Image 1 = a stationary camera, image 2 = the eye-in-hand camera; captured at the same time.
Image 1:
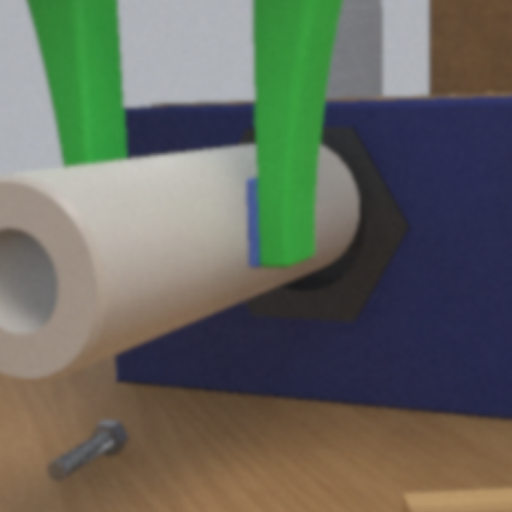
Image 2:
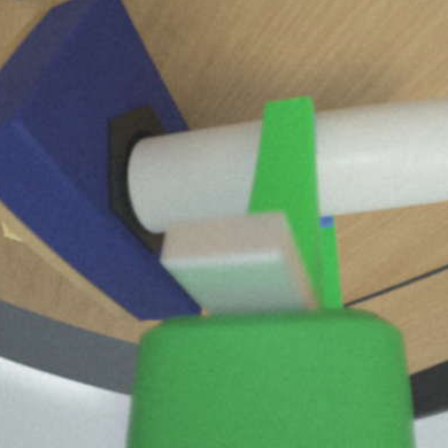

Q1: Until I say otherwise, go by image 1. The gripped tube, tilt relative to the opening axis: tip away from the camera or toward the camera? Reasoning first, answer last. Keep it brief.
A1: Tip at [297, 206]
50 mm back along its center line: [179, 237]
If it were straight, that would be at [192, 239]
The difference has a component of 12.3 px away from the camera
At about 5.13 px/mm, that's 12.3 / 5.13 = 2.4 mm
Its back end leans asin(2.4 / 50) = 3° that way, so its tip points toward the camera
Answer: toward
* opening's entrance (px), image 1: [299, 225]
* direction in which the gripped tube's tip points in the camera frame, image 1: [0.44, -0.18, 0.88]
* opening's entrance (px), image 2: [150, 175]
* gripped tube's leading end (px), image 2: [152, 185]
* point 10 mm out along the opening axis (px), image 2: [178, 170]
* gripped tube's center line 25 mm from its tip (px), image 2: [229, 175]
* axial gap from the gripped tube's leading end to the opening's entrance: 1.9 mm
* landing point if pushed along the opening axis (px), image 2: [147, 186]
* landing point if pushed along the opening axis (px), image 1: [300, 205]
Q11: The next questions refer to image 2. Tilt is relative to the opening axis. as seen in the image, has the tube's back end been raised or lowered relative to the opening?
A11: it's been lowered.
